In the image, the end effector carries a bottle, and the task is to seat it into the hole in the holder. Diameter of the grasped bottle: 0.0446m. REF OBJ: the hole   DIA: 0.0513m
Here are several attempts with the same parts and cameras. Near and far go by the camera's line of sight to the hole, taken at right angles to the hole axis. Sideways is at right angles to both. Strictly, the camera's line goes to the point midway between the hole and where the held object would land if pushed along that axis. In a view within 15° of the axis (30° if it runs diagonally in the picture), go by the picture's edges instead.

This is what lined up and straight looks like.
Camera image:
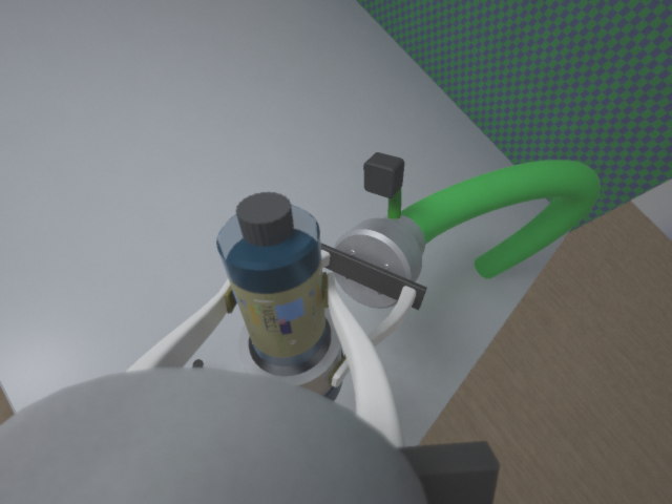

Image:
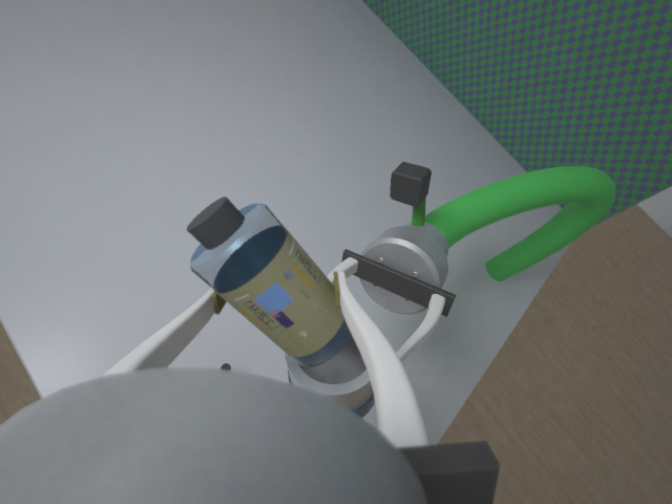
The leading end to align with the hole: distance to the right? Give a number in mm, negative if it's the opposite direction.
+5.7
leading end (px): [324, 333]
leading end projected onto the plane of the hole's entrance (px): [325, 350]

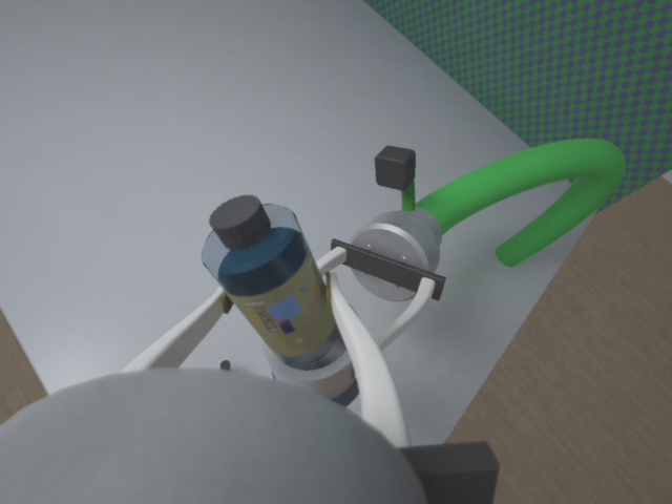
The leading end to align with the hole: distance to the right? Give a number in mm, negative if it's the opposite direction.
+3.5
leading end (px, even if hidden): [305, 331]
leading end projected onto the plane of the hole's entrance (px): [307, 336]

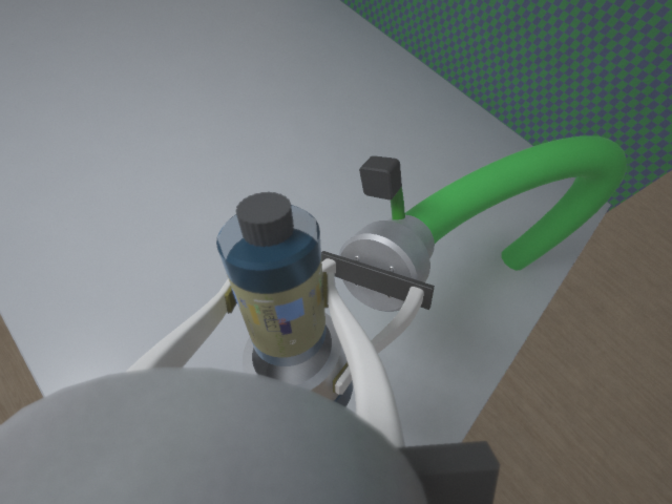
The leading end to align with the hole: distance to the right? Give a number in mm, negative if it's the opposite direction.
-2.2
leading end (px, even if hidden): [289, 333]
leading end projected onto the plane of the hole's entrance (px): [293, 342]

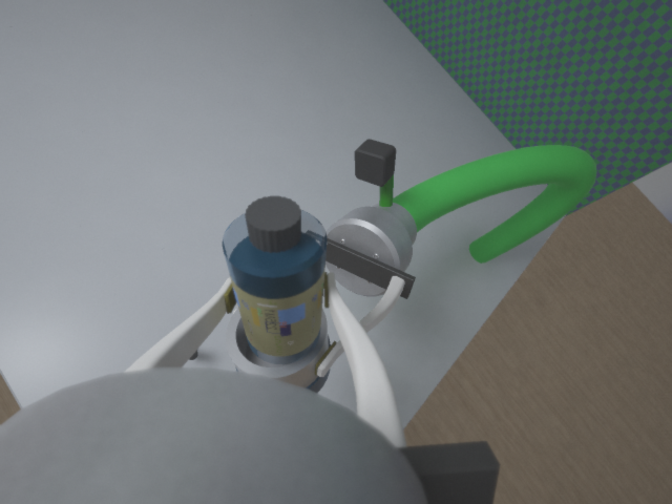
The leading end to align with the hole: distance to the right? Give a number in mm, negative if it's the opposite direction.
-3.8
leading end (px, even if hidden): [284, 331]
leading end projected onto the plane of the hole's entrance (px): [284, 332]

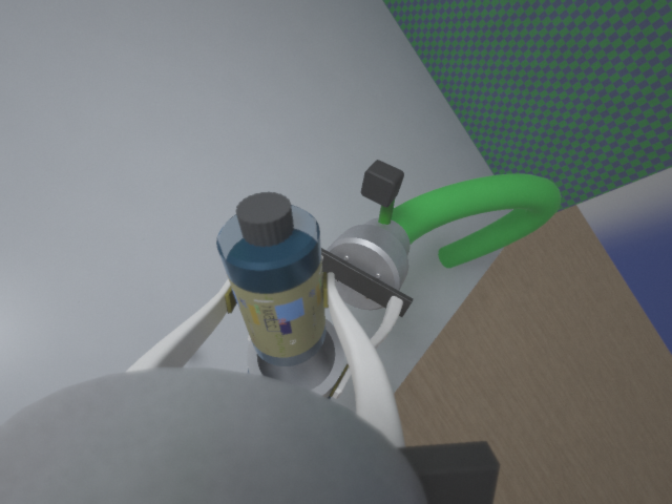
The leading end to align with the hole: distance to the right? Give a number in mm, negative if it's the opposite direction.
+5.7
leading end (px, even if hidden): [289, 333]
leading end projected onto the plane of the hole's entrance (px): [288, 346]
